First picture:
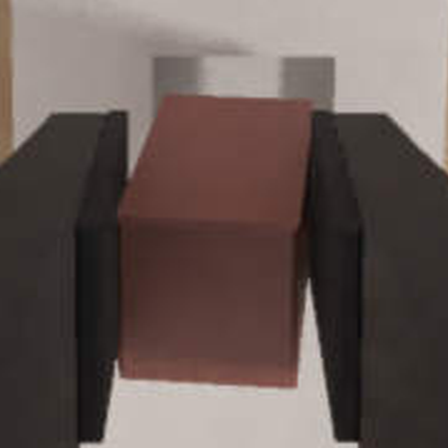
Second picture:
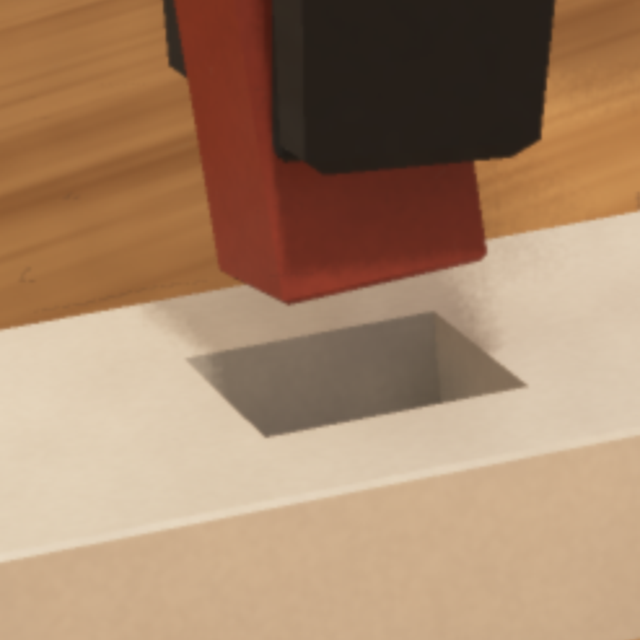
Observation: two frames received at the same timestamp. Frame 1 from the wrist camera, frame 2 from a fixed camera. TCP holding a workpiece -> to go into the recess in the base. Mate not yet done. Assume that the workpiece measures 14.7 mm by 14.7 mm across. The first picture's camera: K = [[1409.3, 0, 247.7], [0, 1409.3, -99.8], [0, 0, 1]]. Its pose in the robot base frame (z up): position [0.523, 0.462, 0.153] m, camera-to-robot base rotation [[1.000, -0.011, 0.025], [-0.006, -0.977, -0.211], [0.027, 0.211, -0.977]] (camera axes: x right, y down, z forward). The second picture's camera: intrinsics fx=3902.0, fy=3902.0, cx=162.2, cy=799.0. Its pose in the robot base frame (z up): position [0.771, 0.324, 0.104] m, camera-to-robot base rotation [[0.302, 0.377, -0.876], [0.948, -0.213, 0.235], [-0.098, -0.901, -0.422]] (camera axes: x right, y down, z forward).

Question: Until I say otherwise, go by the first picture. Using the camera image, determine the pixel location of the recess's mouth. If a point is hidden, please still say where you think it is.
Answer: [242, 143]
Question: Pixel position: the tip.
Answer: [239, 164]
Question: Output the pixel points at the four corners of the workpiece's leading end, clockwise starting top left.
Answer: [169, 96], [310, 102], [308, 231], [170, 224]
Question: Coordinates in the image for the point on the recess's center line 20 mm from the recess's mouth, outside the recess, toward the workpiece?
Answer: [247, 227]
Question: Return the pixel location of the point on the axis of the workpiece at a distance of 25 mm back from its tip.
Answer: [208, 295]
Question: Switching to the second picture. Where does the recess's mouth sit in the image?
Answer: [352, 372]
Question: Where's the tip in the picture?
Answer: [351, 268]
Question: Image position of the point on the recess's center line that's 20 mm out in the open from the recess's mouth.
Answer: [329, 91]
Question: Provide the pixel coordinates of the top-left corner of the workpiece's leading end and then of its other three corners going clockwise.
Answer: [228, 275], [411, 234], [479, 261], [288, 305]
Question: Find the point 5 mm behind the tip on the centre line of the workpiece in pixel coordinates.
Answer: [340, 197]
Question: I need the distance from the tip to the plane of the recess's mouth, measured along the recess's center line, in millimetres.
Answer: 7.3 mm
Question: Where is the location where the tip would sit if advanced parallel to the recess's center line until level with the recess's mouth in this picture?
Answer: [359, 368]
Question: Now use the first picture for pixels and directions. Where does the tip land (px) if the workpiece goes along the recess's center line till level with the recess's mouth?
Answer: [237, 137]
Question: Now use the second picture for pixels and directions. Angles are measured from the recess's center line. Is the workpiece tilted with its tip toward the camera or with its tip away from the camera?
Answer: It's tilted 6° with its tip toward the camera.
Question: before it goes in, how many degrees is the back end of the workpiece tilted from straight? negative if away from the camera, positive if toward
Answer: -6°
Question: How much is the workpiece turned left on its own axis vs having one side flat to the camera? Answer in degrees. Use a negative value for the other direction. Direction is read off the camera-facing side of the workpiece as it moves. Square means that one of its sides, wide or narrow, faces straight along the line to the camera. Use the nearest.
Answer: -17
